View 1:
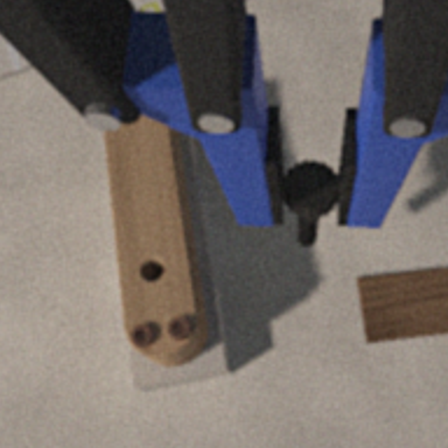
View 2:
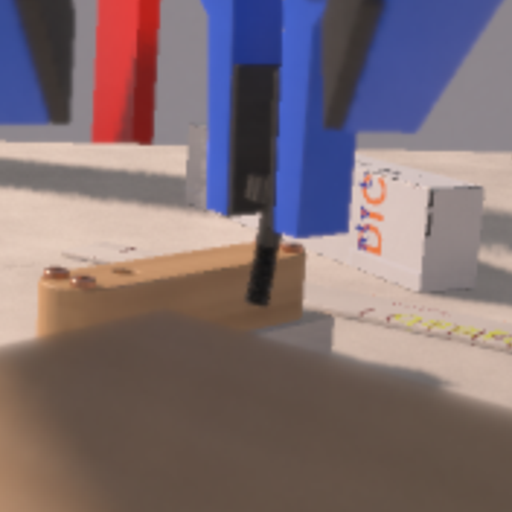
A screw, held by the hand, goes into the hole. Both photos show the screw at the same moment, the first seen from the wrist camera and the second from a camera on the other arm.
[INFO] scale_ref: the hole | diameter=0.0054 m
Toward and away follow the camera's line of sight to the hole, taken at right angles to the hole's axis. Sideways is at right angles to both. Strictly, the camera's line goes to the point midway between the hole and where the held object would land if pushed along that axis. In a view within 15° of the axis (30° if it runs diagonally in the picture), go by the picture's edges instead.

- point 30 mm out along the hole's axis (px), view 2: (132, 130)
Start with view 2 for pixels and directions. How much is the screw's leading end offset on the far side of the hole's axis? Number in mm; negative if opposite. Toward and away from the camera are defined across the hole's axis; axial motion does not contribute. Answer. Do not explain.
-26.4
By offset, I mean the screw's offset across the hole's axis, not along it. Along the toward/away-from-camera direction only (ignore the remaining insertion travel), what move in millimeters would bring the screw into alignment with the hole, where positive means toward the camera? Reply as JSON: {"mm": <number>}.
{"mm": -26.4}
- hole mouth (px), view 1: (152, 269)
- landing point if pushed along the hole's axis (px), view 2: (255, 310)
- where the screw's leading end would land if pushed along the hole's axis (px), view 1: (306, 240)
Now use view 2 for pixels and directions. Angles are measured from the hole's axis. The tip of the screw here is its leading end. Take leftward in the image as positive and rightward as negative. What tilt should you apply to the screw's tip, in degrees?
-7°
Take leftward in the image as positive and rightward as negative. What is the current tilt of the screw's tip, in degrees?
7°
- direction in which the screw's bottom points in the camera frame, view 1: [-0.06, 0.44, 0.90]
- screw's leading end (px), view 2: (256, 303)
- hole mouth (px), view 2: (125, 271)
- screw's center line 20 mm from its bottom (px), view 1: (310, 194)
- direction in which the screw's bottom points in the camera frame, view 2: [-0.18, 0.98, 0.13]
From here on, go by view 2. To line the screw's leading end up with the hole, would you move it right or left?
left
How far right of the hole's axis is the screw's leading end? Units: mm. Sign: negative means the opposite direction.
26.6
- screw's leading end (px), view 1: (306, 238)
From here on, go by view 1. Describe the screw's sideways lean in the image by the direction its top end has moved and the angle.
Right, 5°
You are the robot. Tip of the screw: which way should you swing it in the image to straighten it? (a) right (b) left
a
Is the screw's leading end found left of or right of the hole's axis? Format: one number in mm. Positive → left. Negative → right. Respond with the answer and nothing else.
-36.9
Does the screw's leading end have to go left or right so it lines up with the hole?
left
